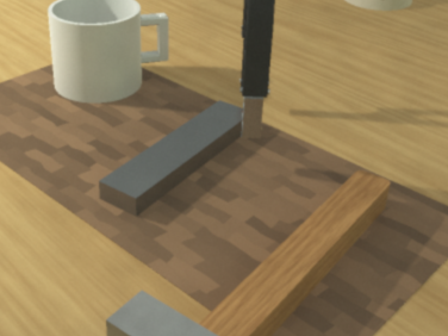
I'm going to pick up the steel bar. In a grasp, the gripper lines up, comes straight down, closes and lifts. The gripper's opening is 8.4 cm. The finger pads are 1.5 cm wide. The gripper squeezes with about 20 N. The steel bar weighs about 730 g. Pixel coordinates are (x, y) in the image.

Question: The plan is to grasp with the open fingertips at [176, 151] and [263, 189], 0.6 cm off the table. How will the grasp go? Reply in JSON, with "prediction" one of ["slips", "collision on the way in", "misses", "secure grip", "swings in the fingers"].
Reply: {"prediction": "collision on the way in"}
